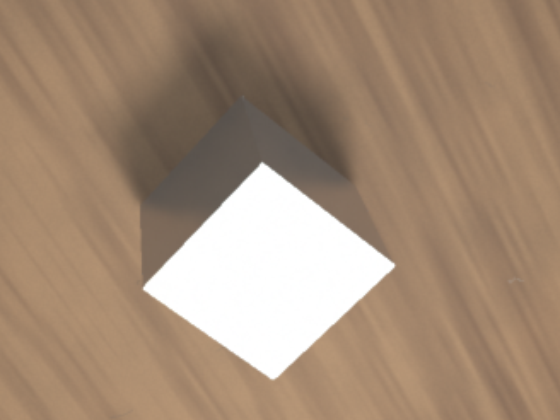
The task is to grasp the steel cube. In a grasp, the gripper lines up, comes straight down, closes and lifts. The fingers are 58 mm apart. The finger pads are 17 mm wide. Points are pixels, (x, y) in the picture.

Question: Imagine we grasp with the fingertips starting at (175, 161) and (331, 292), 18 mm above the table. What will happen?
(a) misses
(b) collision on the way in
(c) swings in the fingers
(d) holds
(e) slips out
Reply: d
